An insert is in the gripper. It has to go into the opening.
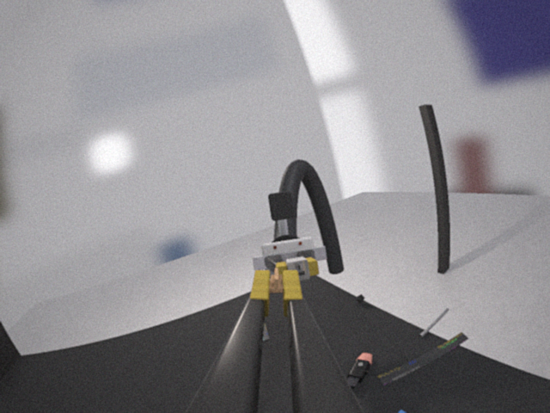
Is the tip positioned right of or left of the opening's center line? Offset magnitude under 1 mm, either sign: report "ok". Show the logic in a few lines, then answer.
Tip at (276, 273), opening at (298, 271)
Gap along the axis ≈ 5.6 mm
Pushed straight in, it lands at (276, 272)
Its miss has a component of 22.4 px left
Scale that way ≈ 1.31 px/mm
Offset = 22.4 / 1.31 = 17.1 mm
Answer: left
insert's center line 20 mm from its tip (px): (276, 277)
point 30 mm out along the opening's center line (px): (303, 277)
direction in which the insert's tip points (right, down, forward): [0.01, 0.14, 0.99]
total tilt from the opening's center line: 0 degrees
